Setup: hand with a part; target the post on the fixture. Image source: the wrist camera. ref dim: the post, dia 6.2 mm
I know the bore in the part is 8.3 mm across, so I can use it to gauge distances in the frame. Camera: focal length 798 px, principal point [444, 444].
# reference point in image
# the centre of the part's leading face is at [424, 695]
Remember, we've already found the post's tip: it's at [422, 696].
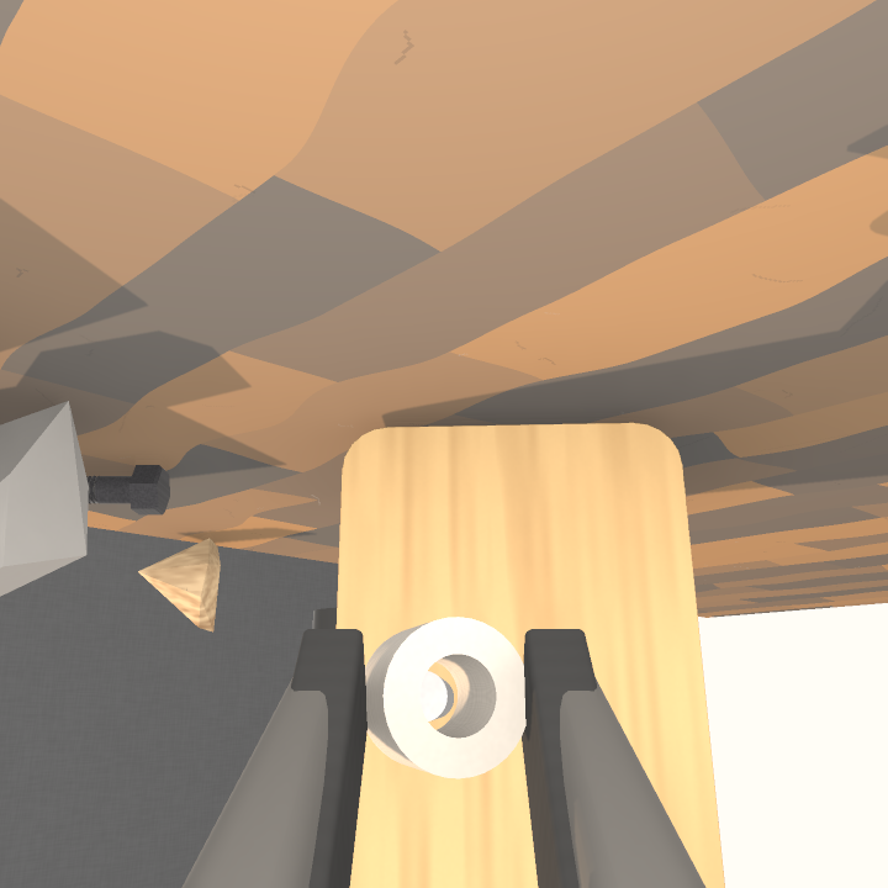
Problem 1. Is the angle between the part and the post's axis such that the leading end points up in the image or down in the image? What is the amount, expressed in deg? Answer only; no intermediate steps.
0°
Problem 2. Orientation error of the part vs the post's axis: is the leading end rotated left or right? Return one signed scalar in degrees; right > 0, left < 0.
-19
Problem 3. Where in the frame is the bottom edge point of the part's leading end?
[423, 767]
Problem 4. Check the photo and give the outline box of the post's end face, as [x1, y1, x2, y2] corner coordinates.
[398, 670, 447, 722]
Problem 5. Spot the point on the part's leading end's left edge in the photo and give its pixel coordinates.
[358, 695]
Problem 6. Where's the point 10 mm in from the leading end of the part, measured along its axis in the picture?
[448, 695]
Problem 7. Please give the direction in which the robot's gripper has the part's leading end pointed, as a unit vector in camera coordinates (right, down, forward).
[-0.28, 0.29, 0.91]
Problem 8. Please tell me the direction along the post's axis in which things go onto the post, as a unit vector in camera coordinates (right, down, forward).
[0.04, 0.31, 0.95]
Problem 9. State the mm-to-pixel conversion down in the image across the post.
8.4
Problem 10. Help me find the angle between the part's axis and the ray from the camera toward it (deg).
15°
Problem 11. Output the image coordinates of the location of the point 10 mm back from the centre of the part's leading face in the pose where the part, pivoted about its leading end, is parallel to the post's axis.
[418, 694]
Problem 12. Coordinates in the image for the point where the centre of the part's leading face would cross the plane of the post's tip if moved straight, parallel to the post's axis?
[427, 696]
